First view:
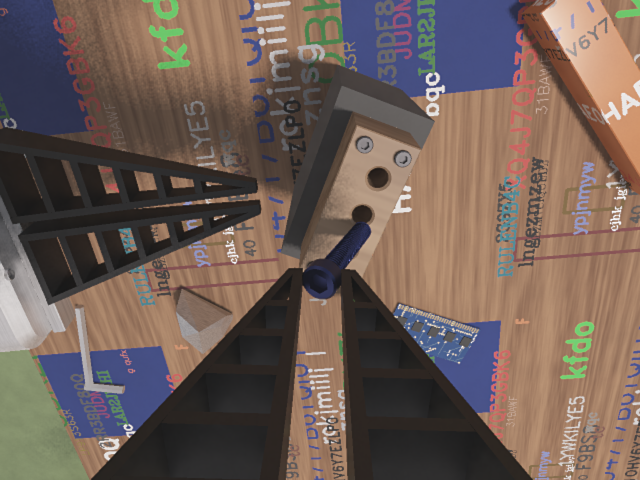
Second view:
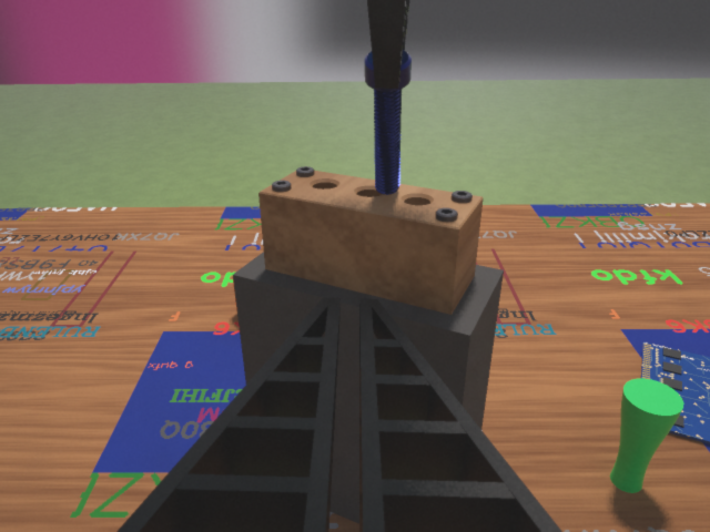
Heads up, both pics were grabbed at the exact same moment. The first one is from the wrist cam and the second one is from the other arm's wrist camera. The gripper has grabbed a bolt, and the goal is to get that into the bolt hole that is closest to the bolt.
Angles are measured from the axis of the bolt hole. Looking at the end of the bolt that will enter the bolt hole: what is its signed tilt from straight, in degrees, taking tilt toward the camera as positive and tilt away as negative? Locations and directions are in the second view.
-22°

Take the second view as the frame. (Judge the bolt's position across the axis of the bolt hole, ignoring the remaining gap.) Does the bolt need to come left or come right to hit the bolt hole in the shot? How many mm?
Left, 5.7 mm

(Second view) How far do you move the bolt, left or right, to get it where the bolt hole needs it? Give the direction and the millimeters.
5.7 mm left
